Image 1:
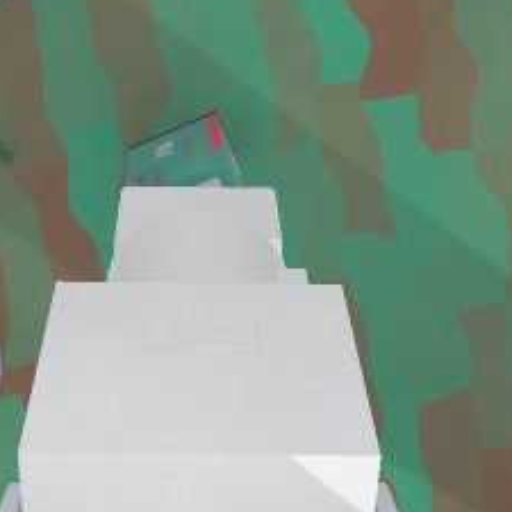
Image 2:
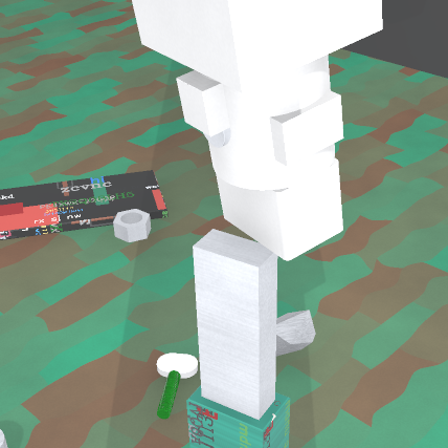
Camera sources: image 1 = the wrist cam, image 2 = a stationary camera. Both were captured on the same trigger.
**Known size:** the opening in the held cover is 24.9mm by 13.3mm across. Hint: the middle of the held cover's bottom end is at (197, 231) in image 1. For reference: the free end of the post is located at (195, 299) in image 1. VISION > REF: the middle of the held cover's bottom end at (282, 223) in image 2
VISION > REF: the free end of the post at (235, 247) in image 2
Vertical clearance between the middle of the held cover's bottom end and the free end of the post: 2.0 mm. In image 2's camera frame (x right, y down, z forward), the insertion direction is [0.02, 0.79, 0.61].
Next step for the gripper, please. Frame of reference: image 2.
Swing the held cover's rear end 7° right and 3° away from the camera, pivoting on its leading end. Turn it 24° counterclockwise, as seen from its rear end. Shift the held cover 1.43 cm left and 1.02 cm towards the camera. Then slide it straight on.
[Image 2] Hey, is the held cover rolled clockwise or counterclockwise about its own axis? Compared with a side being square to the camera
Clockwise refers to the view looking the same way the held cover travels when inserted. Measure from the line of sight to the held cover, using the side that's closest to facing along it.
counterclockwise
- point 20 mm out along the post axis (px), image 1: (198, 338)
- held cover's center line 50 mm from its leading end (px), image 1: (197, 360)
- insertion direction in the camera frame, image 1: [-0.03, -0.32, 0.95]
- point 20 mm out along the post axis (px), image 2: (233, 188)
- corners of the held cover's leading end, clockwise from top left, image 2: (222, 217), (277, 189), (345, 230), (287, 262)
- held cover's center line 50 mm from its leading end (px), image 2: (261, 70)
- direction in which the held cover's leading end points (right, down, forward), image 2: [0.15, 0.75, 0.64]
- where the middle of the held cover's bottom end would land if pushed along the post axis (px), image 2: (281, 229)
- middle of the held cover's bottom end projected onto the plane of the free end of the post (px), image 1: (197, 228)
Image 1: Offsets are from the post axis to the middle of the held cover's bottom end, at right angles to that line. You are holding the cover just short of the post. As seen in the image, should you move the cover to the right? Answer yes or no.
No
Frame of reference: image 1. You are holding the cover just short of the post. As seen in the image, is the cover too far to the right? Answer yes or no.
Yes
